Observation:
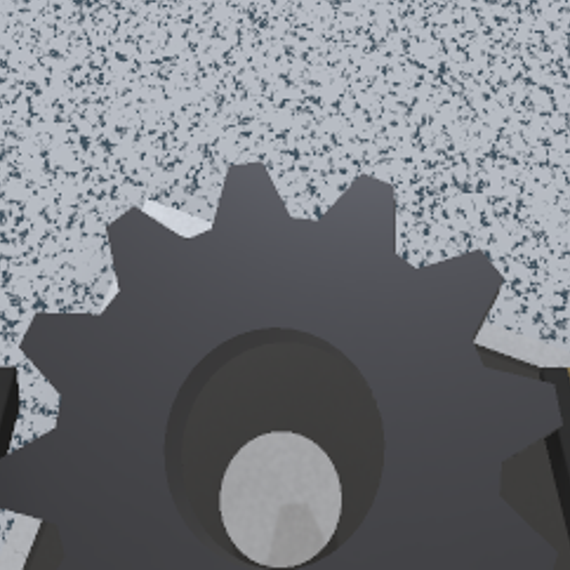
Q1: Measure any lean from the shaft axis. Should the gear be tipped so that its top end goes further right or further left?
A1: right
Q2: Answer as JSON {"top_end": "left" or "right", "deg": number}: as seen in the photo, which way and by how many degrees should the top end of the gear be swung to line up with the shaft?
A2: {"top_end": "right", "deg": 6}
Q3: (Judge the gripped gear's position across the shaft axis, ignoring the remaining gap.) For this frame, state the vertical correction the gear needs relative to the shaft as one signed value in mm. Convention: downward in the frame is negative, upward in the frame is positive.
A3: -2.0 mm
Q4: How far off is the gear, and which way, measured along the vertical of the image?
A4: 2.0 mm toward the top
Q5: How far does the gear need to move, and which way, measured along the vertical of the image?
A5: 2.0 mm toward the bottom
